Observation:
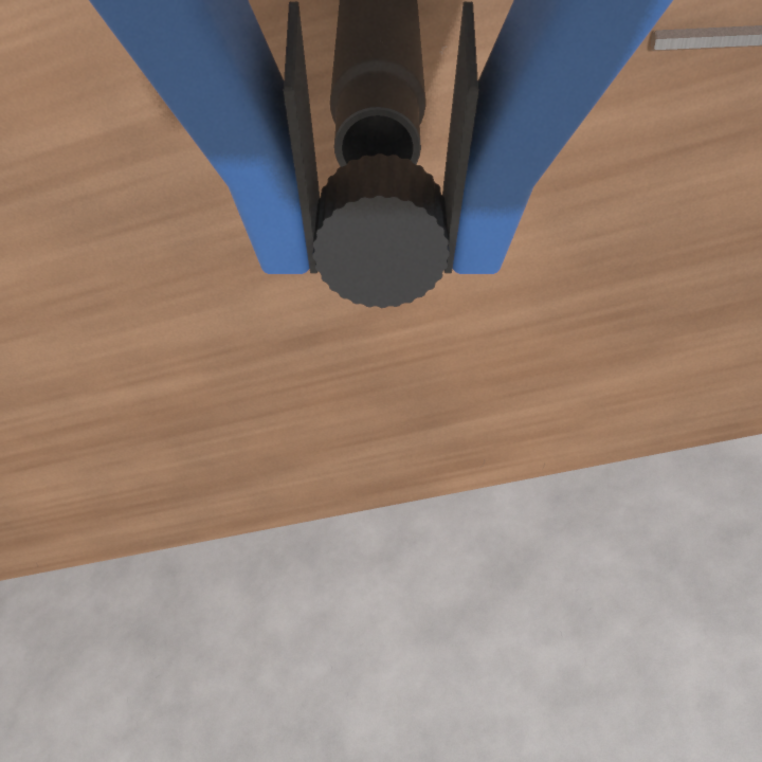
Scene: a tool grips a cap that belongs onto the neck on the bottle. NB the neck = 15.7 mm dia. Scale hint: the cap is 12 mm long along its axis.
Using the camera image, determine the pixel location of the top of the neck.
(377, 148)

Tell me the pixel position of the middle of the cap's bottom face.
(381, 211)

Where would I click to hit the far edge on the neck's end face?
(377, 186)

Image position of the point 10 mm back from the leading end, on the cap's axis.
(381, 247)

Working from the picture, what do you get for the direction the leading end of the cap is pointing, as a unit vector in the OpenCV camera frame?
[0.01, -0.70, 0.71]

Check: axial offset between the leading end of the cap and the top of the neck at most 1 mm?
No

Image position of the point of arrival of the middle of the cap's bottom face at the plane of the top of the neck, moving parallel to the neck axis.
(381, 147)

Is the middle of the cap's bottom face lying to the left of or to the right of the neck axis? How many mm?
0.7 mm right

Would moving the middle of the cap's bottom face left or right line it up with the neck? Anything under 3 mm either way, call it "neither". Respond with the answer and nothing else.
neither

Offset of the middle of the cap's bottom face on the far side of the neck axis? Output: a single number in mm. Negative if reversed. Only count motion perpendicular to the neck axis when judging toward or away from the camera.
-0.3
